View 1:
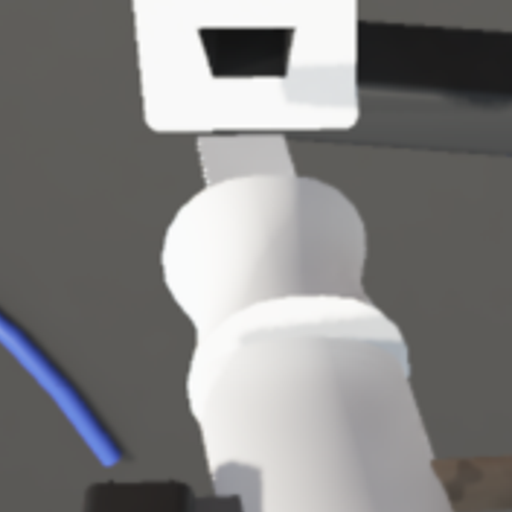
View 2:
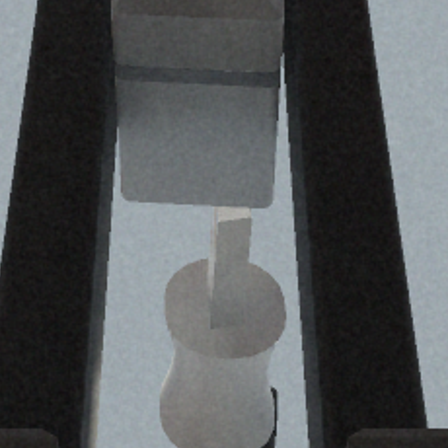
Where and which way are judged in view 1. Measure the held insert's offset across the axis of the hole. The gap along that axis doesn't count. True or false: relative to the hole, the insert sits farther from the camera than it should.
True
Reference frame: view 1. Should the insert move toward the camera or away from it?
toward
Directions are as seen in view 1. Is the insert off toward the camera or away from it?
away
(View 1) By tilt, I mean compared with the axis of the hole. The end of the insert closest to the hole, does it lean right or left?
It leans left.
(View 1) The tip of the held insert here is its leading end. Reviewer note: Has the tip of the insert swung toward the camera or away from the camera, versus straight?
The tip has swung 3° away from the camera.
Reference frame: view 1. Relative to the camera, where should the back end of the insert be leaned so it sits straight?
Away from the camera
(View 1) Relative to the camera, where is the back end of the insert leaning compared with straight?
Toward the camera
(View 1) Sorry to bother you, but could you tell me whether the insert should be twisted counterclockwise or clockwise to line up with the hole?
Counterclockwise
